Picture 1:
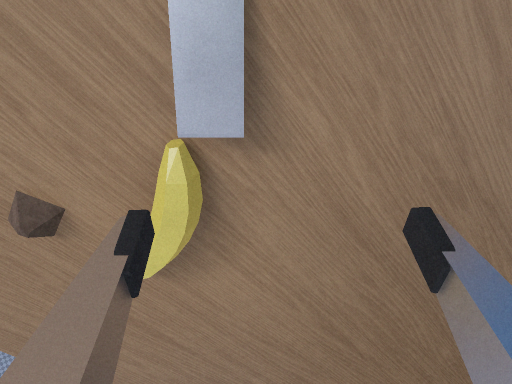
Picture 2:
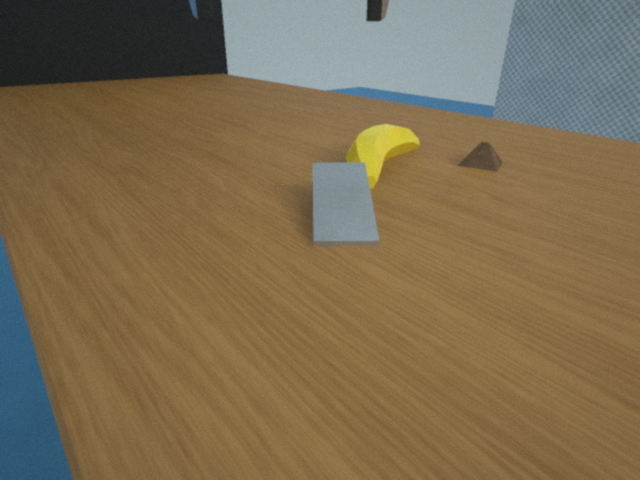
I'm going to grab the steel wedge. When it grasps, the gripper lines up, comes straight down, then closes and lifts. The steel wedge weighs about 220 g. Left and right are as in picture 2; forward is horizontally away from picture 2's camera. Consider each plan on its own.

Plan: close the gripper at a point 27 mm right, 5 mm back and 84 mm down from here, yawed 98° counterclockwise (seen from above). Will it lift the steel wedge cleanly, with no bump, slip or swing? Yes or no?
No

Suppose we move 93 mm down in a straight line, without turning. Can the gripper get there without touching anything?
No

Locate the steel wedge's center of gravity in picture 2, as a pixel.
(340, 199)
